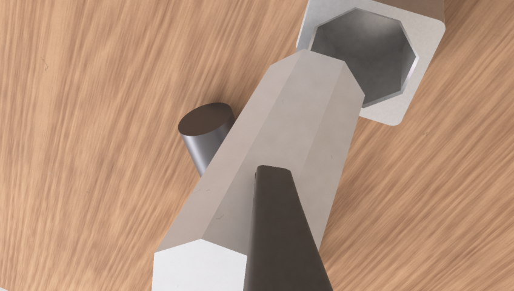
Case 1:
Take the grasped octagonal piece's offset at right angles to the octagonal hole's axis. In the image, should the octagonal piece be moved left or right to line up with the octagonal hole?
Right
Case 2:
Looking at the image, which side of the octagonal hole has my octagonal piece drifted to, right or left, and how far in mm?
Left, 13.4 mm
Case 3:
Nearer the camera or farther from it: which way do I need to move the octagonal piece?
Nearer the camera.
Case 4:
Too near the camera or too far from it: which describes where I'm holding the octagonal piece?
Too far from it.
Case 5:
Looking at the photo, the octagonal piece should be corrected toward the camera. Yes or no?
Yes
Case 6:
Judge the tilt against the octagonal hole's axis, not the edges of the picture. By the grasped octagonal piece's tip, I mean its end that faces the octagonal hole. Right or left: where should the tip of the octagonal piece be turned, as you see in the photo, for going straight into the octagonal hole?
left
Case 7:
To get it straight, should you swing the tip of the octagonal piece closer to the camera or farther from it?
closer
